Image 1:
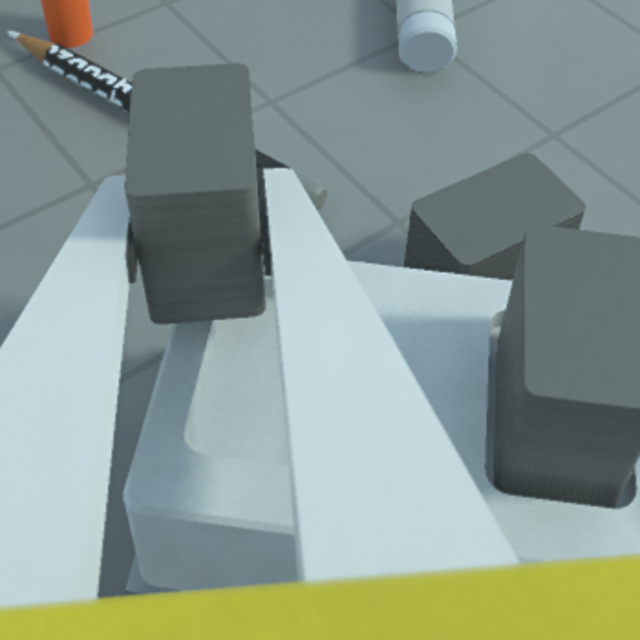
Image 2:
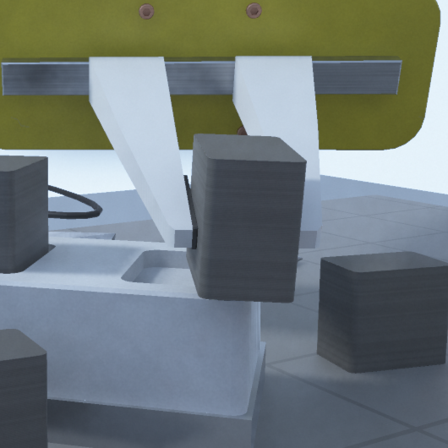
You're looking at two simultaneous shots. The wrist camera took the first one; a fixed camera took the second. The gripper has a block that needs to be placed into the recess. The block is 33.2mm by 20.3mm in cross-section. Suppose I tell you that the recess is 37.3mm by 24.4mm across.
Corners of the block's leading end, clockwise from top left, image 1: (154, 195), (258, 188), (266, 316), (148, 325)
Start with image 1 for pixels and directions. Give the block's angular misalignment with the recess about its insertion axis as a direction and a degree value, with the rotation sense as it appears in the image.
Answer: anticlockwise 13 deg
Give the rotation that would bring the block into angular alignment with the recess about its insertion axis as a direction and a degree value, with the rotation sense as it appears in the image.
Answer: clockwise 13 deg
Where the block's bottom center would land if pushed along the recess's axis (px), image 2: (235, 291)
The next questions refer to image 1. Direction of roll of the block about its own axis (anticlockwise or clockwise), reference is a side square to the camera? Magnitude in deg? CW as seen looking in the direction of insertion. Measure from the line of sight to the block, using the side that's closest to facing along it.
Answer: 5° clockwise
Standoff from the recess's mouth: 3.3 mm
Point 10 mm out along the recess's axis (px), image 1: (272, 330)
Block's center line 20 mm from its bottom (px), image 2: (242, 191)
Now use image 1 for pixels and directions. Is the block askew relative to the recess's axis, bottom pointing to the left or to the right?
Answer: Right
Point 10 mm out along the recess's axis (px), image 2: (180, 228)
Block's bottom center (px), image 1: (207, 252)
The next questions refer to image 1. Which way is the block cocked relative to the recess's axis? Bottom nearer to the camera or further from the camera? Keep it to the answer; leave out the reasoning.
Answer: Nearer
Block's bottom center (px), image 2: (236, 277)
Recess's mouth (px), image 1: (273, 364)
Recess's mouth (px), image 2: (179, 266)
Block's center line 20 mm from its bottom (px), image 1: (196, 171)
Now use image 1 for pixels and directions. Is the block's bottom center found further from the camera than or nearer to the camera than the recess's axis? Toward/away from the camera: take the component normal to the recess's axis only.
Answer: Further
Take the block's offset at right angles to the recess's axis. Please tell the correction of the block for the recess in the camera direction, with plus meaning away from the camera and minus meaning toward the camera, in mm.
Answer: -23.5 mm
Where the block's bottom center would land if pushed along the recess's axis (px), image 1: (208, 263)
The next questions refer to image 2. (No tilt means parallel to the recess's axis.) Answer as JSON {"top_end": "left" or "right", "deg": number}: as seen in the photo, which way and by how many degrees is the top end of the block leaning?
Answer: {"top_end": "right", "deg": 3}
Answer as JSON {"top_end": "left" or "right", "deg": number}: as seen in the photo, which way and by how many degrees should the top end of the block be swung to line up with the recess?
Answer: {"top_end": "left", "deg": 3}
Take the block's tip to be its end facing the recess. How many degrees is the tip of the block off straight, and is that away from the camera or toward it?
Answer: 4°, away from the camera
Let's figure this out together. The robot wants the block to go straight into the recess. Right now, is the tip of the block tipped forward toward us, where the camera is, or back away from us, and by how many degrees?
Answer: Back away from us, 4 degrees.
